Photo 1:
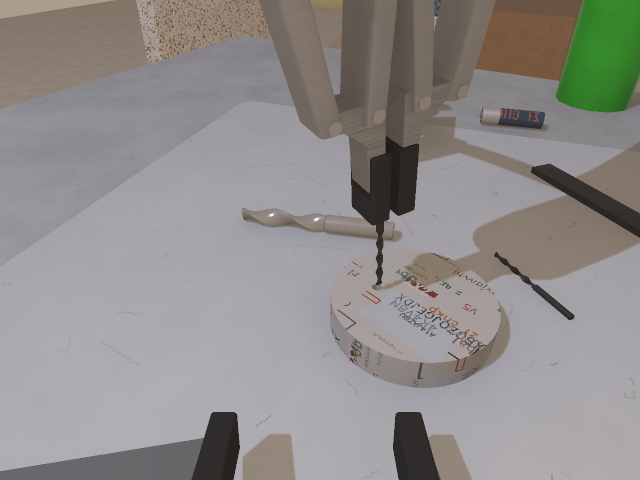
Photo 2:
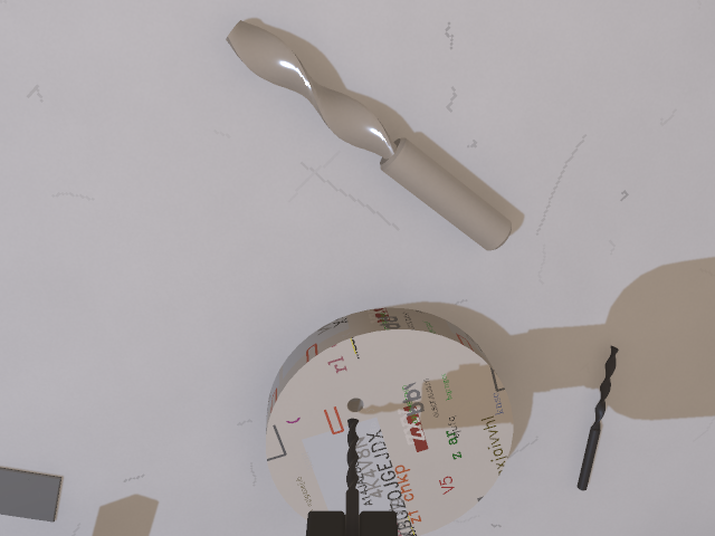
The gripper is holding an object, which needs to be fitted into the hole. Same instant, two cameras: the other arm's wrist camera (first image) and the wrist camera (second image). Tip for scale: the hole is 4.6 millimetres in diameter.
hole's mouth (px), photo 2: (355, 405)
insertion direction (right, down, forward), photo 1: [-0.01, 0.82, 0.57]

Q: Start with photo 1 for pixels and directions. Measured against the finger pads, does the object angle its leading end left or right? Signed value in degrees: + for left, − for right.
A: 0

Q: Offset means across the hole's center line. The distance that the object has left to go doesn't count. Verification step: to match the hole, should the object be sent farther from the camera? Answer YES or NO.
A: YES

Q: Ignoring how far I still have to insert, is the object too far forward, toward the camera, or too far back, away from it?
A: It's too far forward.
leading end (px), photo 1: (378, 283)

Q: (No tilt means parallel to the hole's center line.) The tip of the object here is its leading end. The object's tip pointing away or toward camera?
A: away

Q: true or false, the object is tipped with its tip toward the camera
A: false
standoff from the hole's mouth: 4.1 mm

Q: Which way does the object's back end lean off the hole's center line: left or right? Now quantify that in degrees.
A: left, 4°
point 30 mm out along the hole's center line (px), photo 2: (368, 473)
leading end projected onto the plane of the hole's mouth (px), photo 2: (351, 412)
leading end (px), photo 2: (353, 420)
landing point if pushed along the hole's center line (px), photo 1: (378, 290)
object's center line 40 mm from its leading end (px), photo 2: (352, 527)
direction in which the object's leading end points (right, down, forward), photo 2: [0.00, -0.38, 0.93]
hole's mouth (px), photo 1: (377, 287)
